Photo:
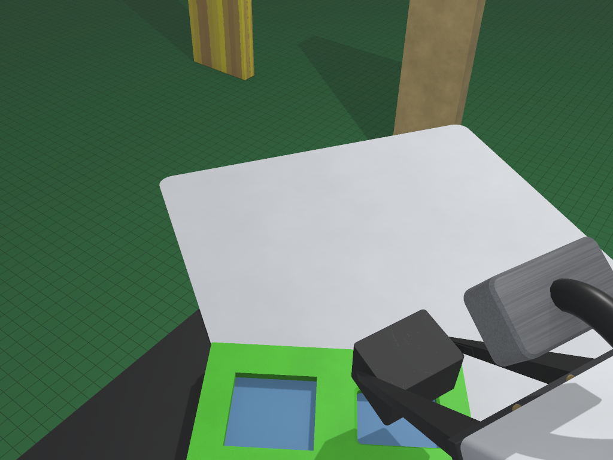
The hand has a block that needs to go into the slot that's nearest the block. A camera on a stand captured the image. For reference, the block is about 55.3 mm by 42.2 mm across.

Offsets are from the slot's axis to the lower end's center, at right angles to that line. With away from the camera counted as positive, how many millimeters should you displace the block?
-1 mm
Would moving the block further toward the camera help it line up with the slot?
Yes
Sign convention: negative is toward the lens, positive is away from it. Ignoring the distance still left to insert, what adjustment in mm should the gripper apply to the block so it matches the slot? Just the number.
-1
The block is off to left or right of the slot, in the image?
Left
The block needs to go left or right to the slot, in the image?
Right
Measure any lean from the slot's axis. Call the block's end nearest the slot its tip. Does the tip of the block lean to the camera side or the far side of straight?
It leans to the far side, by 8°.
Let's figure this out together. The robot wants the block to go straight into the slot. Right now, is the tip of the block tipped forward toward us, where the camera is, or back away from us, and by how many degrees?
Back away from us, 8 degrees.
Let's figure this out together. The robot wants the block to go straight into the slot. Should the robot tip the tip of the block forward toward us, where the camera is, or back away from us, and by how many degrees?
Forward toward us, 8 degrees.
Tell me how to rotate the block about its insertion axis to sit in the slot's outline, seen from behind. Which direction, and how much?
Clockwise, 32 degrees
